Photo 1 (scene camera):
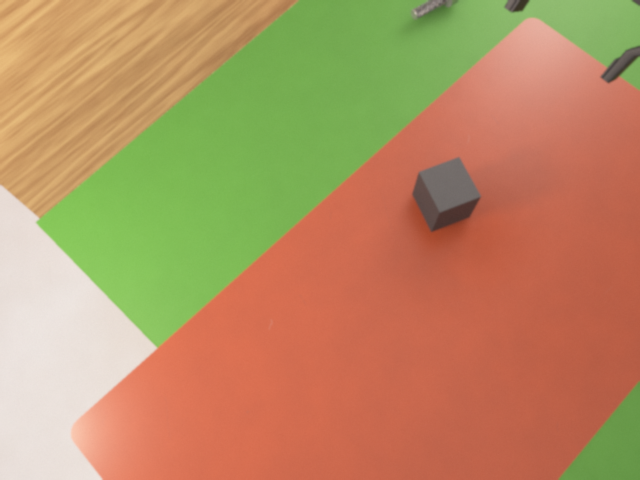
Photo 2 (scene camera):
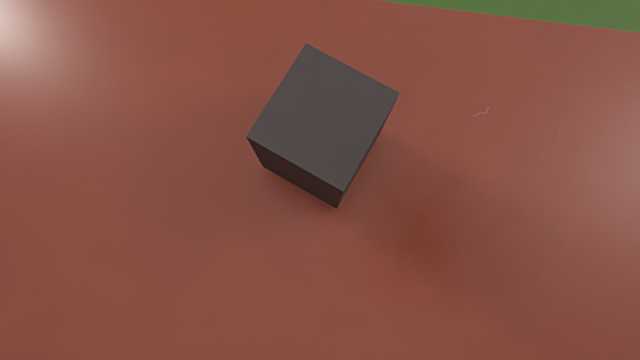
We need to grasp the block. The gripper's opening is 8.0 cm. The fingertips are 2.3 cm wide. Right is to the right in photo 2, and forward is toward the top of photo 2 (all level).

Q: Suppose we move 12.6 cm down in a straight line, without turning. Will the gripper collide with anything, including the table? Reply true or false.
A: false
